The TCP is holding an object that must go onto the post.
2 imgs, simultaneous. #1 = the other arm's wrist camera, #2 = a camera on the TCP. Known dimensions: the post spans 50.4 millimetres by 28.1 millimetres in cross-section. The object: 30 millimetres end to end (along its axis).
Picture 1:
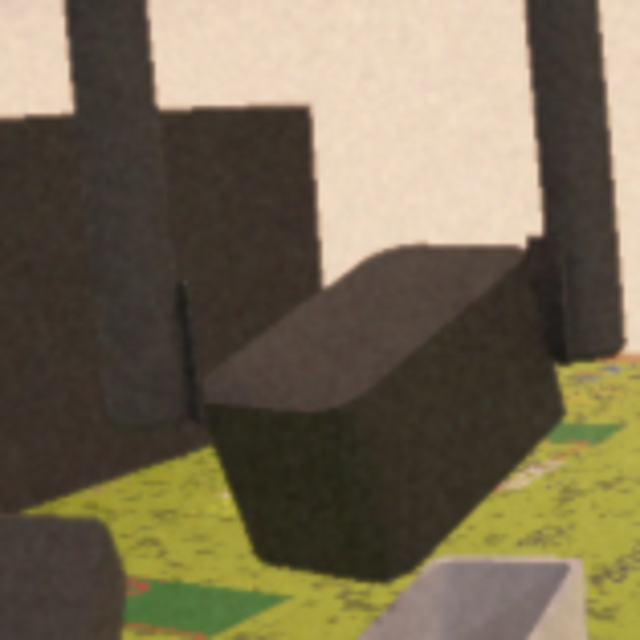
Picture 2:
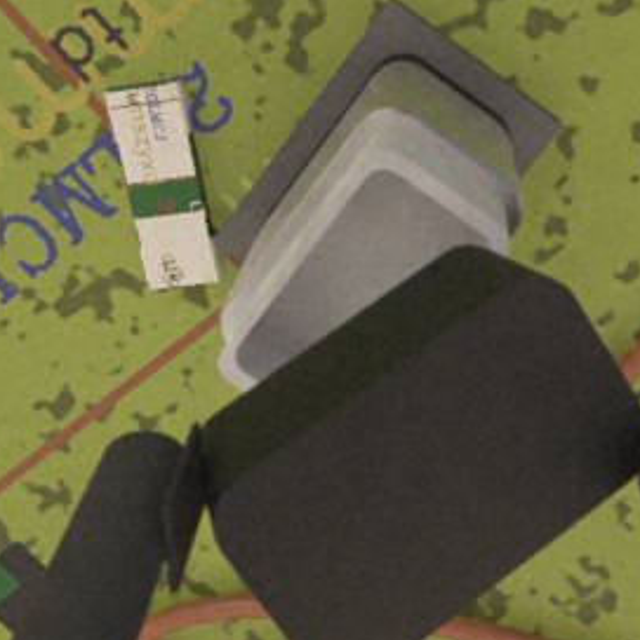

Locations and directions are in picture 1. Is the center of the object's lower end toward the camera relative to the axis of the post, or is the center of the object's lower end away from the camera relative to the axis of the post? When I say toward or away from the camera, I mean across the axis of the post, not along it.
Away
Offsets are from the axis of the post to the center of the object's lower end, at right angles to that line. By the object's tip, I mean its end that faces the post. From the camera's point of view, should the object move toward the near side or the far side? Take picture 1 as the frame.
Toward the near side.
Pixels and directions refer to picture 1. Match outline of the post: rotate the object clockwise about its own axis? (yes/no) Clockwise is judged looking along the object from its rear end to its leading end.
No
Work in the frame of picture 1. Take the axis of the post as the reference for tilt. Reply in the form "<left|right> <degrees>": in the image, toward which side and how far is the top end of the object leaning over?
left 12
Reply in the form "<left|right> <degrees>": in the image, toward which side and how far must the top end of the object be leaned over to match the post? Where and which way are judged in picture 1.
right 12
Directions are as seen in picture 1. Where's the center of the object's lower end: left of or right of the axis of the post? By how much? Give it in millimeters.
Left, 9.1 mm
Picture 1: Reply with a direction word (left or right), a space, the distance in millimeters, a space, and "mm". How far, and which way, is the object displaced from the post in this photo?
left 9.1 mm
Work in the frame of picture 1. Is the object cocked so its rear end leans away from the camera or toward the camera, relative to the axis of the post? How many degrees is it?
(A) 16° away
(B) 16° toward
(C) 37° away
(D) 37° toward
B
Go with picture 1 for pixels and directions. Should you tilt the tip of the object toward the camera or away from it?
toward
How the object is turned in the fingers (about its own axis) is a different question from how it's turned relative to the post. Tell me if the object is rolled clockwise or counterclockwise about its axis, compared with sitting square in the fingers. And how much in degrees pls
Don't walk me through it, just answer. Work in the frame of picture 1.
Counterclockwise, 31°
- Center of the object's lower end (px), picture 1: (414, 480)
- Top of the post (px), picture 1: (477, 600)
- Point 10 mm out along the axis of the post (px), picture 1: (474, 541)
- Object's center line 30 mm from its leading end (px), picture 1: (364, 320)
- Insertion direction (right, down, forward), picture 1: [0.06, 0.97, 0.23]
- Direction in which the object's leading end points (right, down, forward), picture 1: [0.24, 0.84, 0.49]
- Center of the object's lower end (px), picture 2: (390, 415)
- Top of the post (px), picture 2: (361, 304)
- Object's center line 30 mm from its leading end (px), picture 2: (443, 479)
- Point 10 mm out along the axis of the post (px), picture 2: (356, 328)
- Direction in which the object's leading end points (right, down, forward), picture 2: [-0.27, -0.11, 0.96]
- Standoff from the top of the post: 19.1 mm
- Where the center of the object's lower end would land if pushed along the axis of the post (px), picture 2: (395, 363)
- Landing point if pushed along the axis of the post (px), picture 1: (422, 589)
